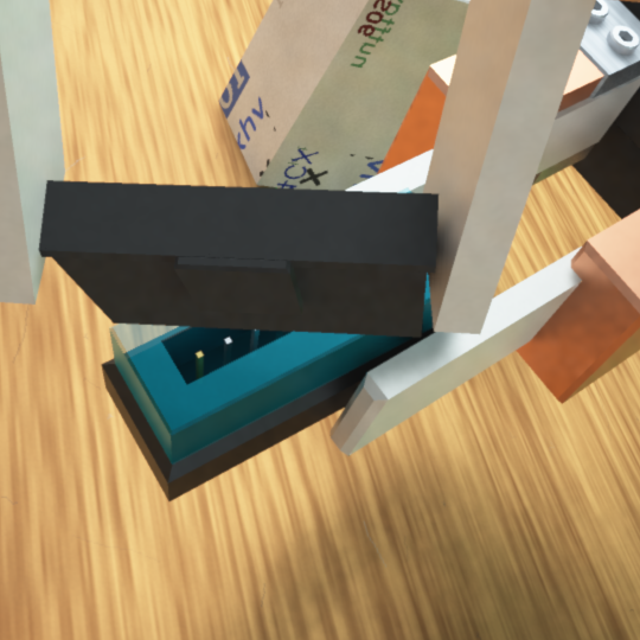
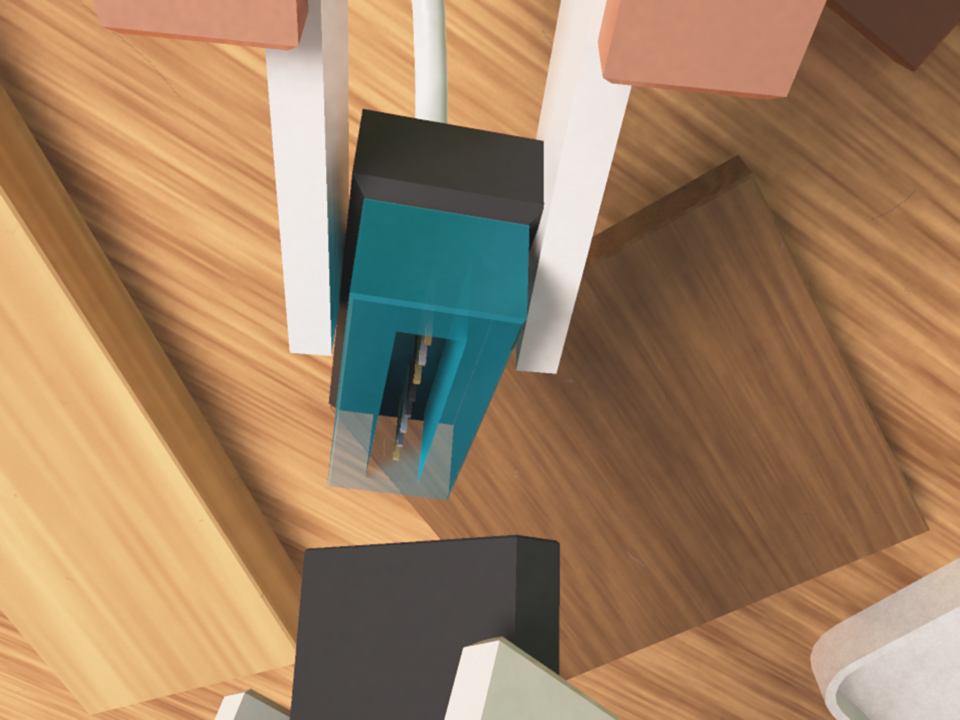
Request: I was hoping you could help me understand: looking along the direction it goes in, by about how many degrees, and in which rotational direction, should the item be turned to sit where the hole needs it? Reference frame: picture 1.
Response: 35° counterclockwise

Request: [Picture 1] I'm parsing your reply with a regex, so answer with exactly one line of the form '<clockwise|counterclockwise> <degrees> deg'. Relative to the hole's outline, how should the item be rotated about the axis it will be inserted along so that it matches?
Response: counterclockwise 35 deg

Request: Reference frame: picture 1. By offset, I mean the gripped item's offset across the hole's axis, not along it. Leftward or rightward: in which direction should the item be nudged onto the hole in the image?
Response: Rightward

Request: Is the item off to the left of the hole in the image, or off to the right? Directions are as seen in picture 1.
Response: It's off to the left.

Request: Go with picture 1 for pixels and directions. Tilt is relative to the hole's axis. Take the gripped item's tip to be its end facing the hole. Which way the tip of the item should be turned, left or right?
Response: It should be turned to the left.

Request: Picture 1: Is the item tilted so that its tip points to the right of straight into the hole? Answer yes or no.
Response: yes

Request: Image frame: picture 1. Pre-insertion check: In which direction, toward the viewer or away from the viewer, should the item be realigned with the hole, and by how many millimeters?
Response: Away from the viewer, 7.3 mm

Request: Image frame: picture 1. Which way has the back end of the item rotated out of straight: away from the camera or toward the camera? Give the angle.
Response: Toward the camera, 11°
